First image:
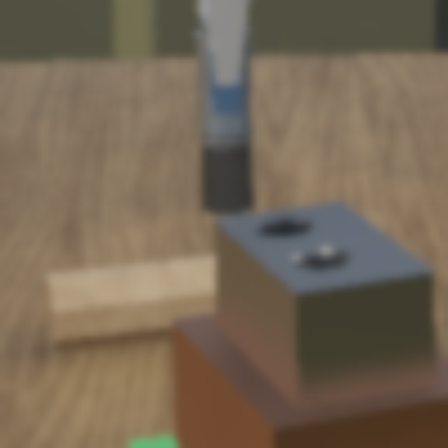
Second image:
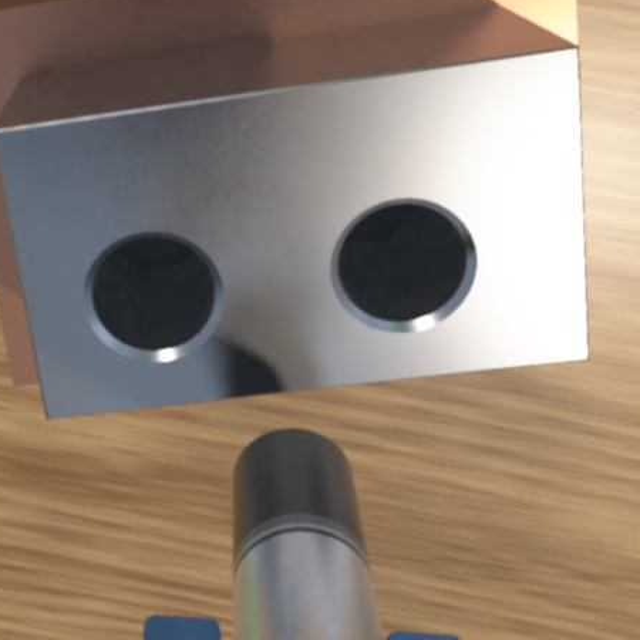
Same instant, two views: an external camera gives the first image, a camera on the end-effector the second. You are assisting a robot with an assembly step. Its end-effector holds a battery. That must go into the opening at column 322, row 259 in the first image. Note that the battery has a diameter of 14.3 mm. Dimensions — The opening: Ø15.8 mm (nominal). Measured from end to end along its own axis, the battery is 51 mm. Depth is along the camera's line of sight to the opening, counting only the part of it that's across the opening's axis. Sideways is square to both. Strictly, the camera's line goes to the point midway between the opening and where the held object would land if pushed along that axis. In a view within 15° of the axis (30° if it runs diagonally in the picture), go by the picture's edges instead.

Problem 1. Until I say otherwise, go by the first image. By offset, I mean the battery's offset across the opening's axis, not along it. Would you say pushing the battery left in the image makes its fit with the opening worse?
Yes
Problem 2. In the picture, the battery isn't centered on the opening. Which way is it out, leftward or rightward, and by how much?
Leftward, 25.1 mm
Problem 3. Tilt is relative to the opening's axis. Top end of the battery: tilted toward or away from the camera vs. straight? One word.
away
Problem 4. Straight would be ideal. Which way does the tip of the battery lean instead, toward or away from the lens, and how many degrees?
Toward the lens, 3°
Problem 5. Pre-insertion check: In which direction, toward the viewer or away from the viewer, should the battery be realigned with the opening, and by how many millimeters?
Toward the viewer, 9.4 mm
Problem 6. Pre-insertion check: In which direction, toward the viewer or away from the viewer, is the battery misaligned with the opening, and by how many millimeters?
Away from the viewer, 9.4 mm
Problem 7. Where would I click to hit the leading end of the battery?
(228, 209)
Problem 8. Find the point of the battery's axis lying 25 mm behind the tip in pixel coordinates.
(225, 120)
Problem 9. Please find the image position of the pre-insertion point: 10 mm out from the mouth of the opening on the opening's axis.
(321, 224)
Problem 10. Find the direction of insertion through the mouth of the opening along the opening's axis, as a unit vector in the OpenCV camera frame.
[-0.02, 0.97, 0.23]
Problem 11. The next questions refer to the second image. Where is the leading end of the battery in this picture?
(292, 479)
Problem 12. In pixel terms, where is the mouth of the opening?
(403, 266)
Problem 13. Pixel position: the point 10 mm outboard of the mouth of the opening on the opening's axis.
(420, 297)
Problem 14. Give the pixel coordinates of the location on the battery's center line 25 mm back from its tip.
(304, 610)
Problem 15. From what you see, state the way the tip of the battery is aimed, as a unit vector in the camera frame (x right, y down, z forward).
[0.13, -0.31, 0.94]
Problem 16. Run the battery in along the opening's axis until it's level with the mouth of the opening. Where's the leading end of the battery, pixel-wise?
(282, 429)
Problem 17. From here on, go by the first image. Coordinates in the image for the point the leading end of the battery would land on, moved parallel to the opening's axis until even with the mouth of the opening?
(229, 251)
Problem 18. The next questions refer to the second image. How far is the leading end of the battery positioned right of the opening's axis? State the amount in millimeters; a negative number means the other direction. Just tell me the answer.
-21.0
